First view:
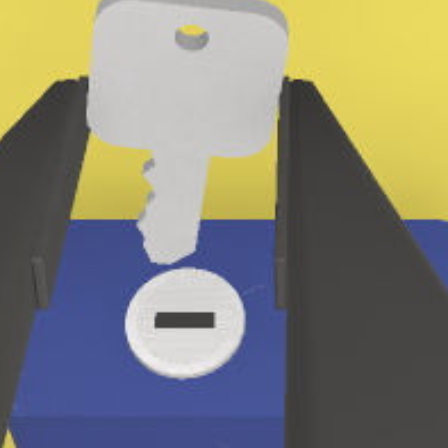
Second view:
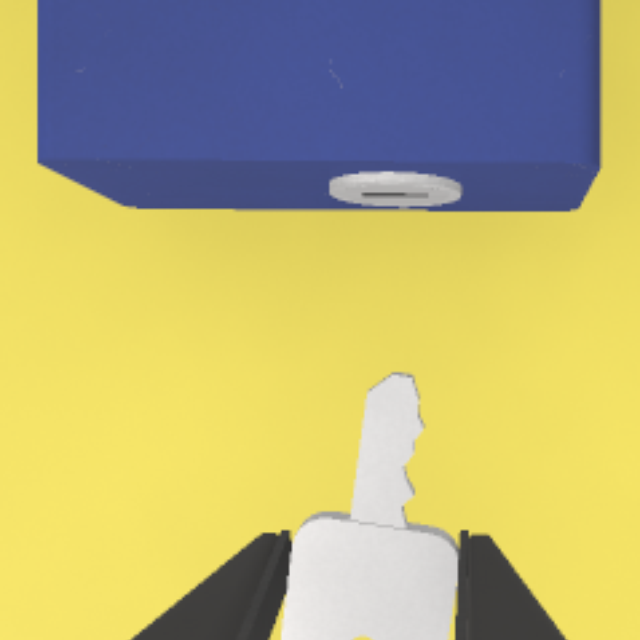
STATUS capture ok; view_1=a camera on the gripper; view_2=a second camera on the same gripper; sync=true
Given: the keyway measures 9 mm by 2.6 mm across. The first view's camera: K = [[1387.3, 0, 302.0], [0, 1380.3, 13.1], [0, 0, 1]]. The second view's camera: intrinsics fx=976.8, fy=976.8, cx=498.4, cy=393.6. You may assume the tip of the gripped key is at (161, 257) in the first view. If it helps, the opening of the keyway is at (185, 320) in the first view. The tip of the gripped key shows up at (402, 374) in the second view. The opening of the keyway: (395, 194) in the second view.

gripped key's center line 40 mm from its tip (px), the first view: (193, 24)
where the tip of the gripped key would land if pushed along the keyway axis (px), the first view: (174, 343)
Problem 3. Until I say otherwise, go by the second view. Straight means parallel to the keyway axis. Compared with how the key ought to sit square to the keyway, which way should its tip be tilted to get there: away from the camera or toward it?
Away from the camera
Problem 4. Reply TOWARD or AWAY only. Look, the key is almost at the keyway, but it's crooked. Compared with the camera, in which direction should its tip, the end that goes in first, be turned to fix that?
AWAY
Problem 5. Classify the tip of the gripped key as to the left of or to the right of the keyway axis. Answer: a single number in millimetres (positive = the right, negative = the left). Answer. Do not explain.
1.0
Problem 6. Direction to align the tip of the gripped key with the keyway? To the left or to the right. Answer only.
left
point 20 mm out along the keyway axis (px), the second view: (395, 342)
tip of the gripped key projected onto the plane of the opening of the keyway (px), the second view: (403, 189)
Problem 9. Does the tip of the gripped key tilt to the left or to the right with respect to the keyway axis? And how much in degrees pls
right, 8 degrees
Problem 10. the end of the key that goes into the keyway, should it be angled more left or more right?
left
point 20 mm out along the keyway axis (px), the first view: (175, 249)
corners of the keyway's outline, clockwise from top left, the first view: (155, 312), (215, 312), (214, 327), (154, 327)
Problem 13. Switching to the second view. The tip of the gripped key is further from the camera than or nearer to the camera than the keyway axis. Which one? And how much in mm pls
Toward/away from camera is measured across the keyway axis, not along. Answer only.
nearer, 4.0 mm
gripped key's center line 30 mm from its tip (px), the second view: (372, 583)
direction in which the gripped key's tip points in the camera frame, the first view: [-0.15, 0.79, 0.59]
